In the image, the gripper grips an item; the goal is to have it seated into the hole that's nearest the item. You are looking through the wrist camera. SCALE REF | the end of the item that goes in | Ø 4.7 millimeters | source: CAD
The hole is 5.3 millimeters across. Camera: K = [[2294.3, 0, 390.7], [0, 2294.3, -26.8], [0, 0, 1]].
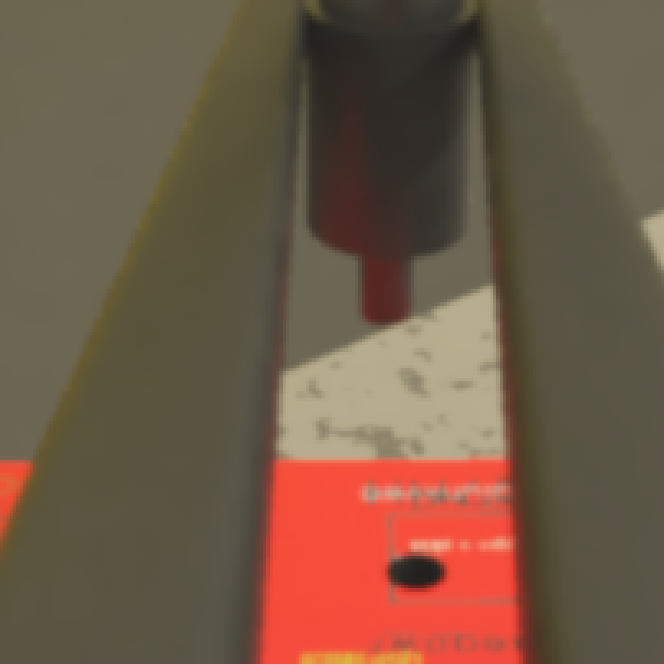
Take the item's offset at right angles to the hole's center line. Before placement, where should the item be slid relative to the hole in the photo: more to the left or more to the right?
It should be slid more to the right.
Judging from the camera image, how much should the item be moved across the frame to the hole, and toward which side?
2.6 mm toward the right
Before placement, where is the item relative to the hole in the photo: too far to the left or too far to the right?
It's too far to the left.
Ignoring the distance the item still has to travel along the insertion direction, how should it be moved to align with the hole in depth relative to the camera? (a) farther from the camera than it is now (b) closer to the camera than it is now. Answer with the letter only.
a
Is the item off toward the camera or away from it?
toward
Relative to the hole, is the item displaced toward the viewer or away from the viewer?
Toward the viewer
